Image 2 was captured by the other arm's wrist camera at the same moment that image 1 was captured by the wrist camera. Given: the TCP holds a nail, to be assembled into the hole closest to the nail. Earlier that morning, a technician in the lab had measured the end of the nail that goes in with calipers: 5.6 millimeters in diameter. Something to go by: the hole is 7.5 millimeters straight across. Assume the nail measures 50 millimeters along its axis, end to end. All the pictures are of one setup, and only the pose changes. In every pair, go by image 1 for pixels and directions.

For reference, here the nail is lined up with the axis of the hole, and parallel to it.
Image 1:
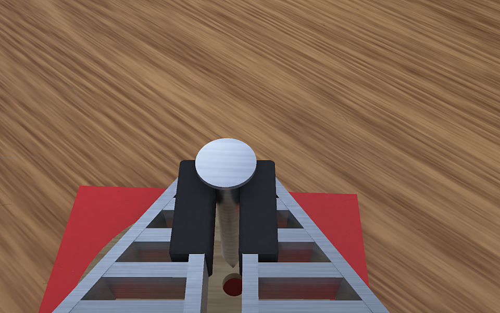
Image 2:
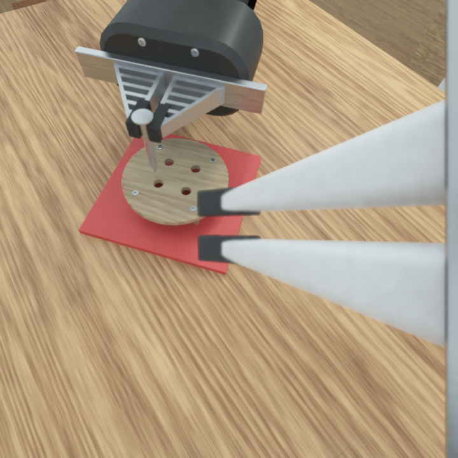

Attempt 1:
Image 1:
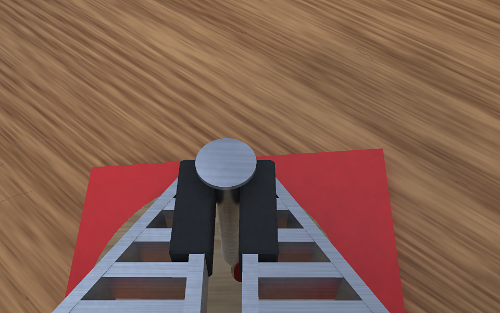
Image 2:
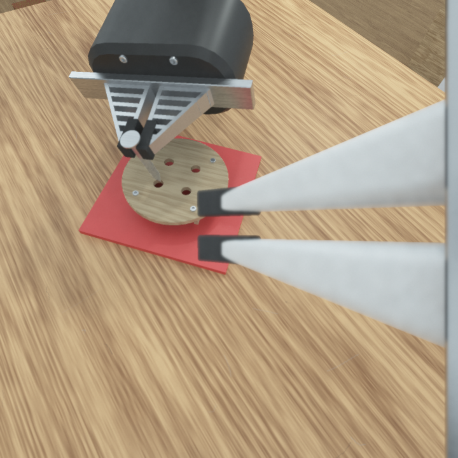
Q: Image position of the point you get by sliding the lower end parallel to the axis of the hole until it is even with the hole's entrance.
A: [235, 269]
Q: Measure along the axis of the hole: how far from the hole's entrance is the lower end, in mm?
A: 3.7 mm

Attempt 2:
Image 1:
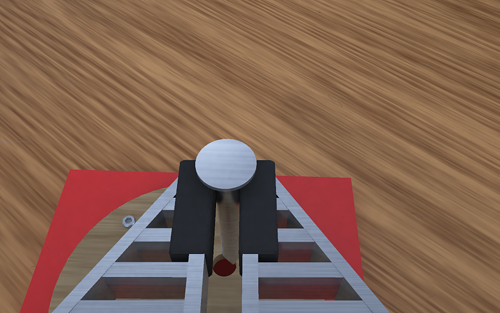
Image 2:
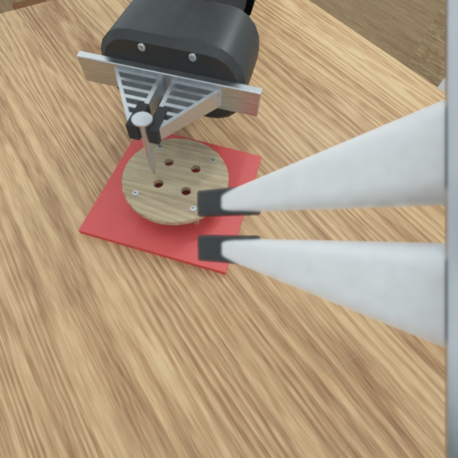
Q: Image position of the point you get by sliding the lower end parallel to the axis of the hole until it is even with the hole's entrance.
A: [233, 273]
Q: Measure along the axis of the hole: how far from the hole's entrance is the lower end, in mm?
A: 7.3 mm

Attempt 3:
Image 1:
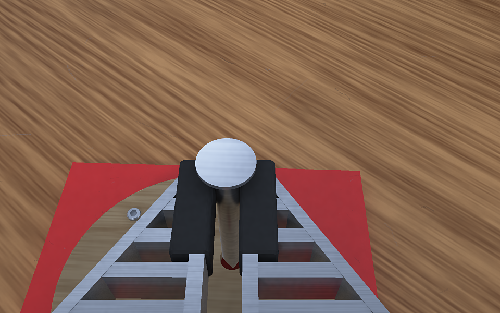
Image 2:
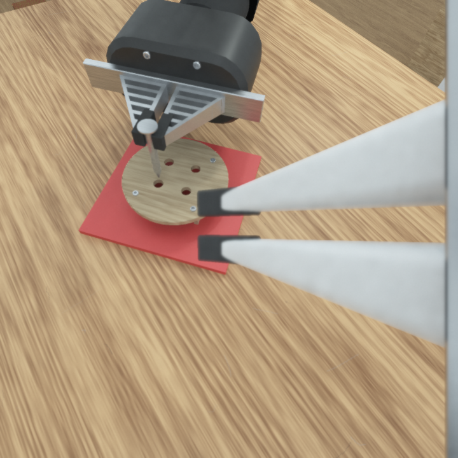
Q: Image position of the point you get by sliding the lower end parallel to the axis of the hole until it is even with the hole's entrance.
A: [233, 270]
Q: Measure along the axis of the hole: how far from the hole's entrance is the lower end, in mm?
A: 2.6 mm
